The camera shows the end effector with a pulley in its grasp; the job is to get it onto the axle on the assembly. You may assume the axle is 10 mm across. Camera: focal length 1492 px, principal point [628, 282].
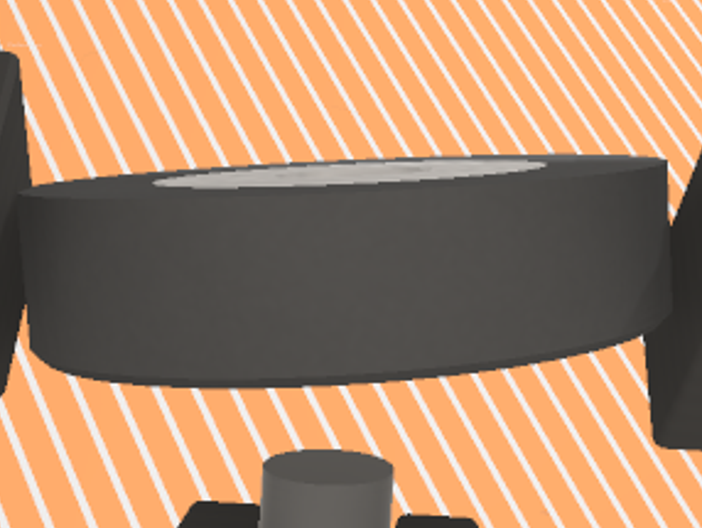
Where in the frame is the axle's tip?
[329, 466]
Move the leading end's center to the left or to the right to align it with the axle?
left
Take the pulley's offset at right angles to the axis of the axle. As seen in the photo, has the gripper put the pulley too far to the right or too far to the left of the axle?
It has put it too far to the right.
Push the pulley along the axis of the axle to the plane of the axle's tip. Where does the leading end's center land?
[355, 452]
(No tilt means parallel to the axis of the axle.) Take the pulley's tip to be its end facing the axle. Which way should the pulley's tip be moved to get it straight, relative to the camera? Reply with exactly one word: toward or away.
away
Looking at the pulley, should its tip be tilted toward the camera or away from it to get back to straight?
away
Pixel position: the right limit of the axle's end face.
[394, 468]
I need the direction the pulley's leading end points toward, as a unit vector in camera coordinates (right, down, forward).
[0.04, 0.99, 0.13]
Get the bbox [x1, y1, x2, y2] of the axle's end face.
[262, 449, 394, 485]
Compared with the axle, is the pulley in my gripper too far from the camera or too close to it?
It's too far from the camera.
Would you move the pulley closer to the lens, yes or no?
Yes
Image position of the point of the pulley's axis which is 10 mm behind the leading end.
[355, 201]
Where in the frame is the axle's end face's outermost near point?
[327, 485]
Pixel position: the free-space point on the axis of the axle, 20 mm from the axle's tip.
[344, 208]
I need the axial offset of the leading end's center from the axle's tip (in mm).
10.2 mm
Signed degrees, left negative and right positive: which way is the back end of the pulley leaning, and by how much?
-7°
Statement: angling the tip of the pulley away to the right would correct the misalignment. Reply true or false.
false
